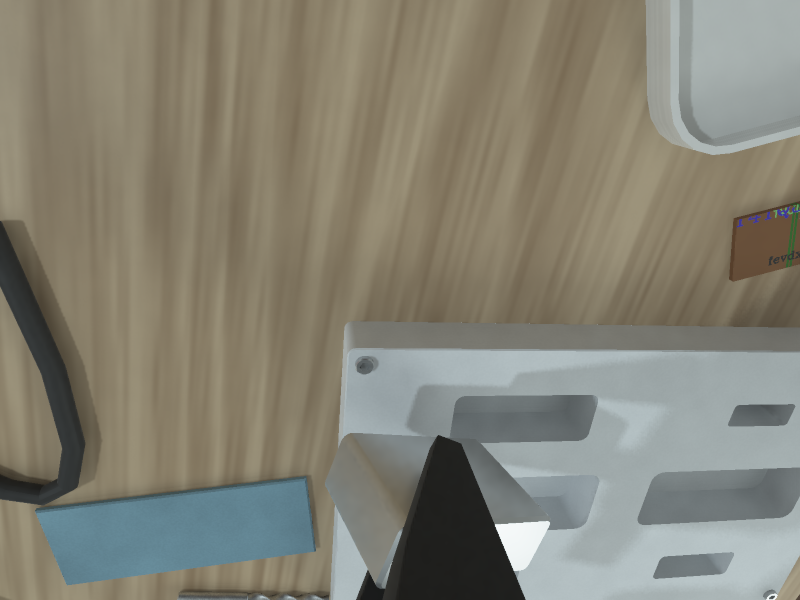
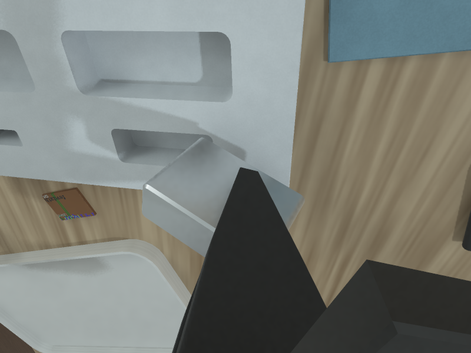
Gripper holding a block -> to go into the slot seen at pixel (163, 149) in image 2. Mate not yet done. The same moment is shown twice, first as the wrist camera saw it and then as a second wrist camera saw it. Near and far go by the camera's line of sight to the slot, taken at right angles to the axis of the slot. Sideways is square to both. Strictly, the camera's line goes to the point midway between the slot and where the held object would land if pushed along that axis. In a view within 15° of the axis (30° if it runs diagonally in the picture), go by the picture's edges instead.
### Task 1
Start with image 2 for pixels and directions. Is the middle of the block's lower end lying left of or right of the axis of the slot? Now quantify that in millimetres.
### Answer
40 mm right
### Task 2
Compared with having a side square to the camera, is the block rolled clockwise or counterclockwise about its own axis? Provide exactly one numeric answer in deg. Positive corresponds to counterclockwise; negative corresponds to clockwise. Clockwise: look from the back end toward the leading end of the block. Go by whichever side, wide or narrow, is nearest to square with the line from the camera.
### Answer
+13.1
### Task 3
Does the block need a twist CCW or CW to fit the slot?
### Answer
It needs an 18.2° twist CCW.
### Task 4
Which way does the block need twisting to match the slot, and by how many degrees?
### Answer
Counterclockwise, 18.2°
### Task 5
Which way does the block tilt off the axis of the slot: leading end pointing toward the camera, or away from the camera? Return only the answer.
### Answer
Toward
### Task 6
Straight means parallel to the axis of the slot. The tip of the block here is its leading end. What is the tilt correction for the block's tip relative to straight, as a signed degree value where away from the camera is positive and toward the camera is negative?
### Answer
+9.5°
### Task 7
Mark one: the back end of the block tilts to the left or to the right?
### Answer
left
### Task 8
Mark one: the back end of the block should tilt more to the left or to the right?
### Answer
right
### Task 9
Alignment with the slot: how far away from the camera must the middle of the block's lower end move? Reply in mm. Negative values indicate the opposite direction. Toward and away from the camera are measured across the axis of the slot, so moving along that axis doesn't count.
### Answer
+20
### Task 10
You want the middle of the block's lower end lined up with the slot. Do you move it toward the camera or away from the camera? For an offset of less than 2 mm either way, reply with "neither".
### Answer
Away
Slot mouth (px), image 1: (524, 419)
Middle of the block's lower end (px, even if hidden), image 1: (405, 460)
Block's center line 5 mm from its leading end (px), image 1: (413, 470)
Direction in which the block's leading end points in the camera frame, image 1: [-0.45, -0.39, 0.80]
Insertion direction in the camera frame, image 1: [-0.14, -0.43, 0.89]
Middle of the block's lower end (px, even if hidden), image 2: (246, 179)
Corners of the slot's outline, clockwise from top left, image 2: (109, 128), (212, 135), (215, 170), (119, 162)
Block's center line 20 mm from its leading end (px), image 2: (222, 208)
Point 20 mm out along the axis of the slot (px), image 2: (146, 173)
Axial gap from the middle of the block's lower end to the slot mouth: 19 mm
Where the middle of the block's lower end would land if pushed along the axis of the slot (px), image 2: (252, 156)
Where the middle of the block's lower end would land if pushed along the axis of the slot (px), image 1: (397, 422)
